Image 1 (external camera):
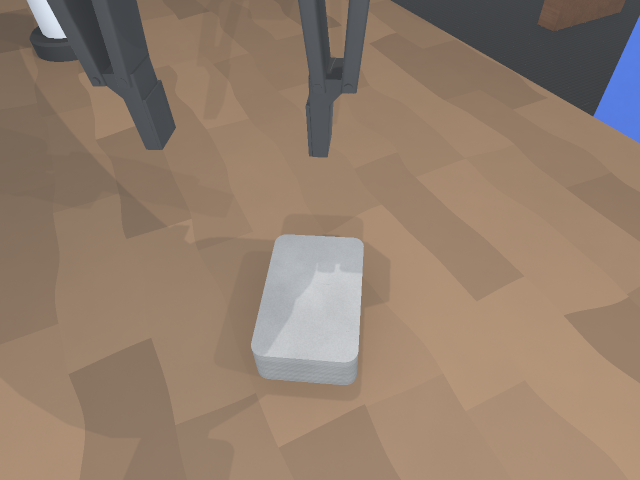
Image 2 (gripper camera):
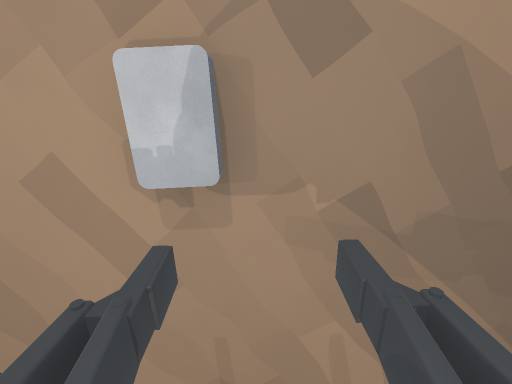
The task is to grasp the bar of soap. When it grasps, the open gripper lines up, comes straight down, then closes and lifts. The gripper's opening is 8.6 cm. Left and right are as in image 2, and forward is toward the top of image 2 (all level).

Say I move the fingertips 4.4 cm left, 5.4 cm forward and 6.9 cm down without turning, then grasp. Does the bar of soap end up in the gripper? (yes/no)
yes

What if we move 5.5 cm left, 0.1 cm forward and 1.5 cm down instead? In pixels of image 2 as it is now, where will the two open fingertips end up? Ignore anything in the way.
(87, 248) and (234, 243)

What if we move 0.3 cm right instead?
(181, 264) and (342, 258)

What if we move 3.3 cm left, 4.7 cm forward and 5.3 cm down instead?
(139, 156) and (270, 152)
